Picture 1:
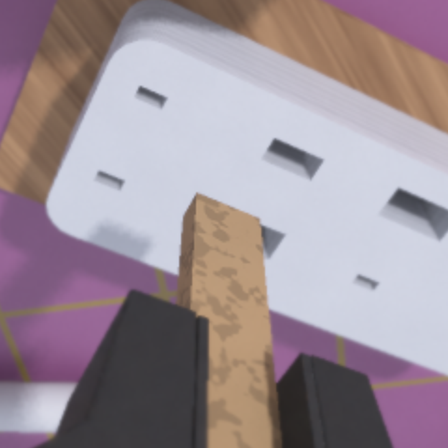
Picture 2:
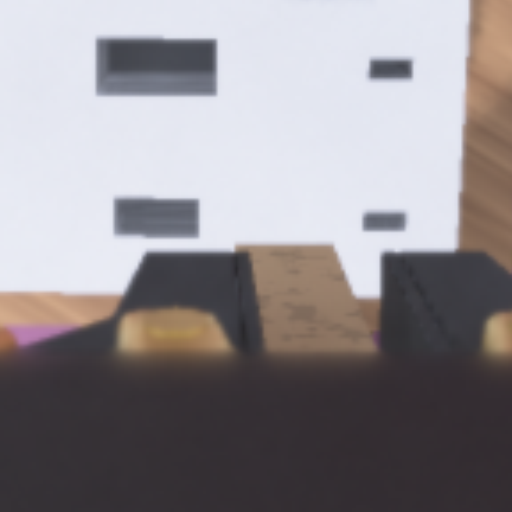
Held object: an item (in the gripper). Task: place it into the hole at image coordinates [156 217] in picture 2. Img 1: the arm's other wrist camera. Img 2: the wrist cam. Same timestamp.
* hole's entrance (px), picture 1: (292, 159)
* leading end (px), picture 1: (221, 217)
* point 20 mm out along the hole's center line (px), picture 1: (306, 216)
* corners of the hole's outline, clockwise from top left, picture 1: (274, 137), (324, 159), (310, 180), (260, 159)
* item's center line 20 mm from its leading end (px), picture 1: (222, 300)
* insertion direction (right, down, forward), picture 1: [-0.02, -0.50, 0.87]
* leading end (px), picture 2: (283, 265)
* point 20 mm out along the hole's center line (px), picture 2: (148, 259)
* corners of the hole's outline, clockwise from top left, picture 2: (113, 197), (198, 198), (198, 238), (113, 236)
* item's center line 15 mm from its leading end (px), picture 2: (294, 307)
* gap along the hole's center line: 28 mm
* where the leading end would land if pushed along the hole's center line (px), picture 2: (273, 206)
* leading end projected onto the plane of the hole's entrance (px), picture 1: (217, 136)
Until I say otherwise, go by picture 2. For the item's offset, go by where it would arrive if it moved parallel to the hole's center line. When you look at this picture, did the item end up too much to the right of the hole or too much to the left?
right
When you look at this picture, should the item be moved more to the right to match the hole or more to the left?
left
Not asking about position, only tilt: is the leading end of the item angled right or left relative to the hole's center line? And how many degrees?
left, 1°
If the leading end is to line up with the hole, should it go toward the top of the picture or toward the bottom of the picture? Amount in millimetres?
down, 2 mm
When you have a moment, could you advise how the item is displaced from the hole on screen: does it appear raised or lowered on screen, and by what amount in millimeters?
Raised, 2 mm
